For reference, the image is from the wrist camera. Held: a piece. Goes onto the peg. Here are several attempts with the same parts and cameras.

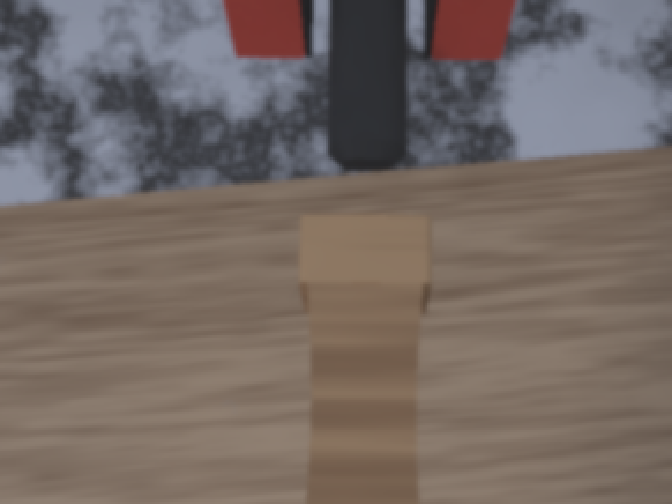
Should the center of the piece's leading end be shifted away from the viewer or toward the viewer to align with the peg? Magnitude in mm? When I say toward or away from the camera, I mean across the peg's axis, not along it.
0.0 mm
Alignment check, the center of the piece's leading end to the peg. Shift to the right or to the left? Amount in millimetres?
0.0 mm
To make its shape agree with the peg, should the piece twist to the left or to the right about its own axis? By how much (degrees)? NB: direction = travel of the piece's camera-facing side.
0 degrees
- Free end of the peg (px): x=366, y=165
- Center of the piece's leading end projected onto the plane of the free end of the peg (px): x=366, y=165
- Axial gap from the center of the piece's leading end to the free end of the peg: 9.1 mm

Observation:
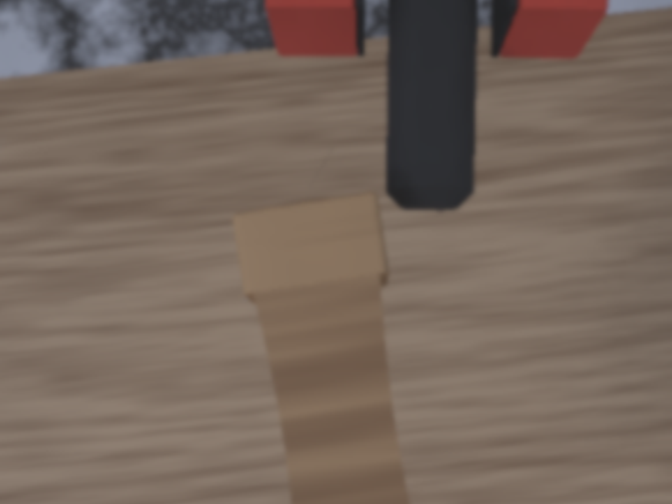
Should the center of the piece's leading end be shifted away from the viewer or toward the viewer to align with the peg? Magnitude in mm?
Away, 3.6 mm
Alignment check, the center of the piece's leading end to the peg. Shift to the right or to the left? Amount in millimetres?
Right, 14.0 mm
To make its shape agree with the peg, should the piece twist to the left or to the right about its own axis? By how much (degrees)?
0 degrees
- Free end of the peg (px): x=429, y=207
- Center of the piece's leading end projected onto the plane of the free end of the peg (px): x=307, y=200
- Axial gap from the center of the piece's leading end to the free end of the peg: 1.5 mm

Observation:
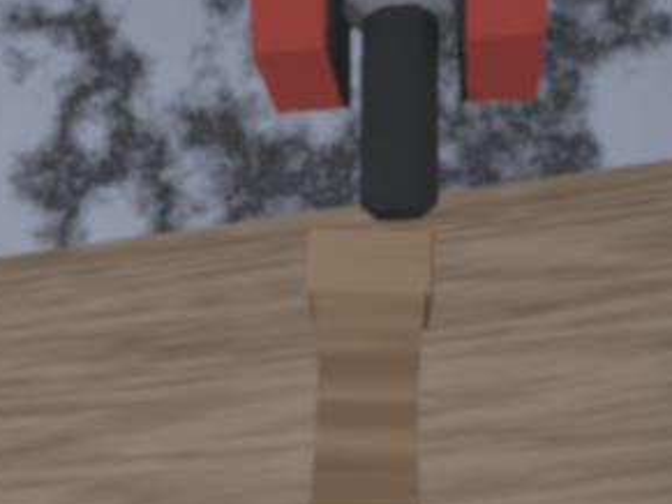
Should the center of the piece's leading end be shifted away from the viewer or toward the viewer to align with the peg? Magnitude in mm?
Toward, 3.5 mm
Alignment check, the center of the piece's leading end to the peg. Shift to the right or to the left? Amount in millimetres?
Right, 3.5 mm
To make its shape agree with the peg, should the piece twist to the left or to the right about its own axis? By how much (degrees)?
Left, 7 degrees
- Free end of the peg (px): x=398, y=215
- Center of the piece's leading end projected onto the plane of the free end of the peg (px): x=371, y=225
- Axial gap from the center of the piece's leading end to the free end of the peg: 3.5 mm

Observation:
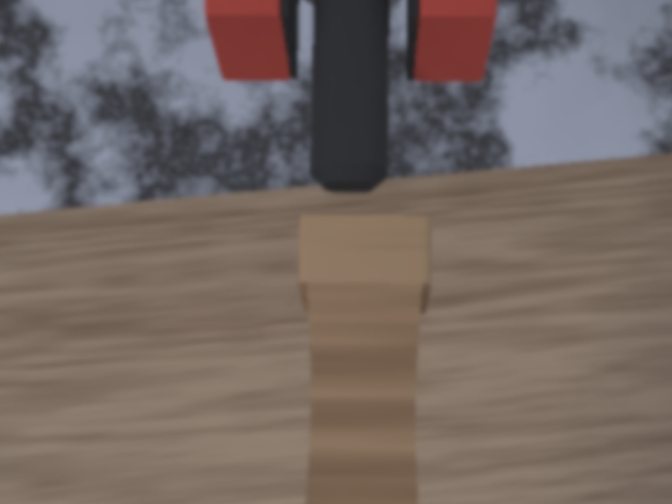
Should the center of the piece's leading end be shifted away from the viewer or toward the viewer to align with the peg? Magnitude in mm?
Away, 2.8 mm
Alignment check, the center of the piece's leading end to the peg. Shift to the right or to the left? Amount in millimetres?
Left, 2.3 mm
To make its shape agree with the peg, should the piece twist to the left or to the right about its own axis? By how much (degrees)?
0 degrees
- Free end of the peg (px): x=348, y=187
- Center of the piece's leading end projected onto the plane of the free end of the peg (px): x=366, y=177
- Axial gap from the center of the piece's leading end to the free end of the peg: 7.4 mm

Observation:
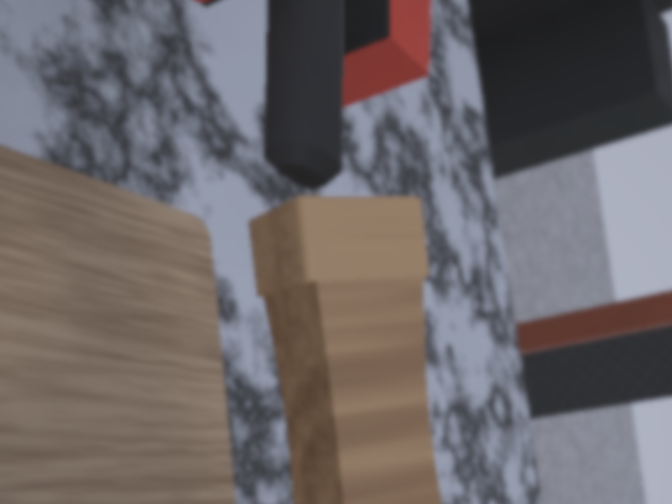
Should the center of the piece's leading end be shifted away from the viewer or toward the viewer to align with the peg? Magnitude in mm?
Away, 2.6 mm
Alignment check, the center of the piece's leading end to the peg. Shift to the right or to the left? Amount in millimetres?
Left, 3.4 mm
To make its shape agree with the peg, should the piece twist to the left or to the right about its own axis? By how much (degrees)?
Right, 24 degrees
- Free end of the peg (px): x=303, y=176
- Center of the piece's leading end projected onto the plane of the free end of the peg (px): x=333, y=166
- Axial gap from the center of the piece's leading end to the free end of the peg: 5.0 mm

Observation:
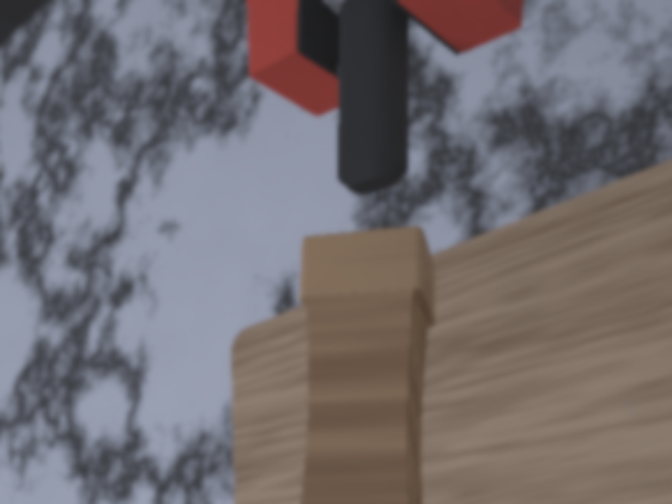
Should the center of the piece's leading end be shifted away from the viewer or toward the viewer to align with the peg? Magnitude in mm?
0.0 mm
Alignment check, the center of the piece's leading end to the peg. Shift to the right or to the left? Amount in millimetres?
0.0 mm
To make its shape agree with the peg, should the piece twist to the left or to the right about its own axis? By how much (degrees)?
Left, 27 degrees
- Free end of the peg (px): x=371, y=186
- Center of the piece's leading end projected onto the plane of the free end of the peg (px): x=371, y=186
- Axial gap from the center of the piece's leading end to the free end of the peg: 9.3 mm

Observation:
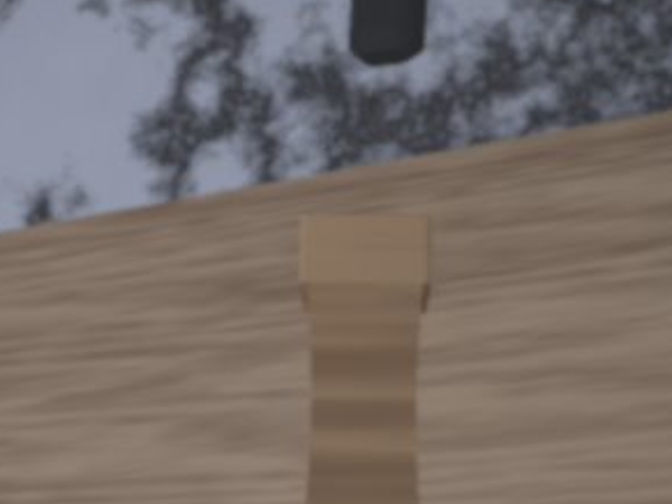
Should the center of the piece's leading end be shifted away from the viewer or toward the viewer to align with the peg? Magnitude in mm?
Away, 1.7 mm
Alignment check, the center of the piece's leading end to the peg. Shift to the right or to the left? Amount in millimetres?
Right, 1.1 mm
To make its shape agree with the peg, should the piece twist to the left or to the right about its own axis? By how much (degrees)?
Left, 17 degrees
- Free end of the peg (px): x=385, y=57
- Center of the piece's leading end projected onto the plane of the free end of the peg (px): x=378, y=49
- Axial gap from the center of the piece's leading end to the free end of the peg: 25.2 mm

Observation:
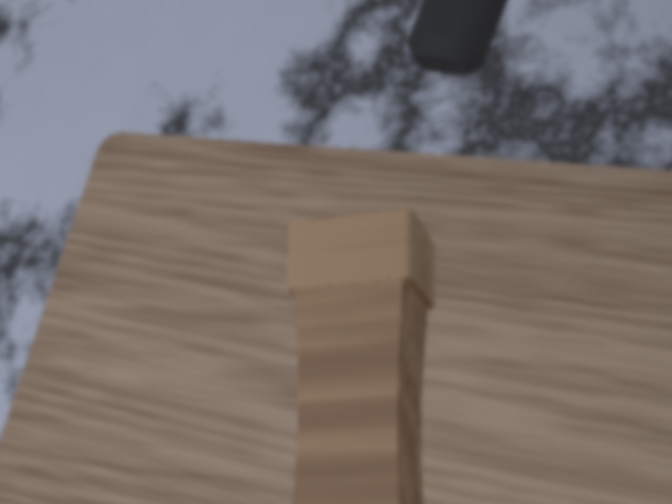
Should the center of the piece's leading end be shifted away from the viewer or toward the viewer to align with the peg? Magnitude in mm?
Toward, 3.8 mm
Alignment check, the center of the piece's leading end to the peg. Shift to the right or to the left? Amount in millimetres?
Right, 1.3 mm
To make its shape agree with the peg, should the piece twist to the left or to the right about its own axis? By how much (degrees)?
Left, 3 degrees
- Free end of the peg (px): x=440, y=65
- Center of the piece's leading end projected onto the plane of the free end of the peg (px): x=425, y=75
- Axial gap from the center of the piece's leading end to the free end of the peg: 22.2 mm
